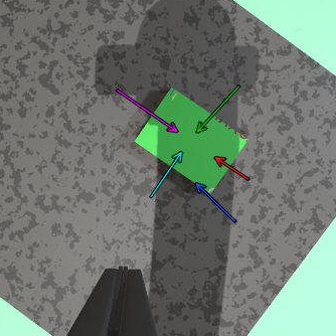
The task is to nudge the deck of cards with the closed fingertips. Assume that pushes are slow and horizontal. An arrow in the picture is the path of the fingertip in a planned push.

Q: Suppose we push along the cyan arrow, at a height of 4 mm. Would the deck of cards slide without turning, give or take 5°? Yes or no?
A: Yes
